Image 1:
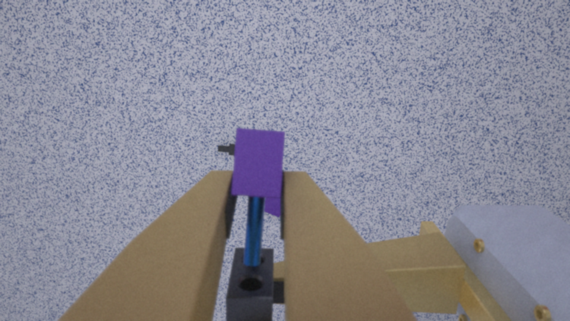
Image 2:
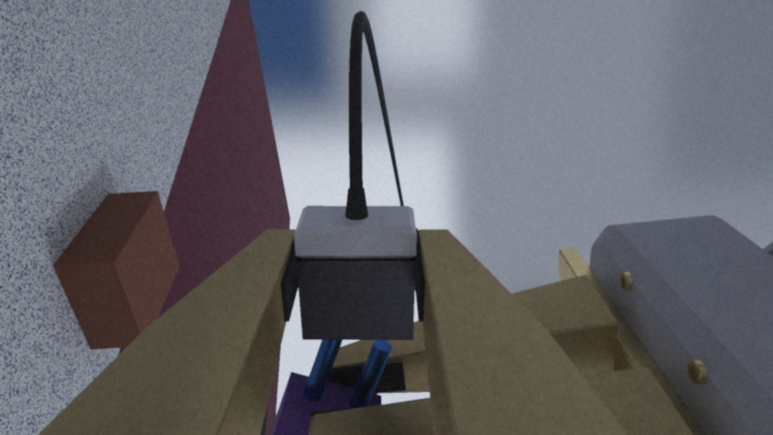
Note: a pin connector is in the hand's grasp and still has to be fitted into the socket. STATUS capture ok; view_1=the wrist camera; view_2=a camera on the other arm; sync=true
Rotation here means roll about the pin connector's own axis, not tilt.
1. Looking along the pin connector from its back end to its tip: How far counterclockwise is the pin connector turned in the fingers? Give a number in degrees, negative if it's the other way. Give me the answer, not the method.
1
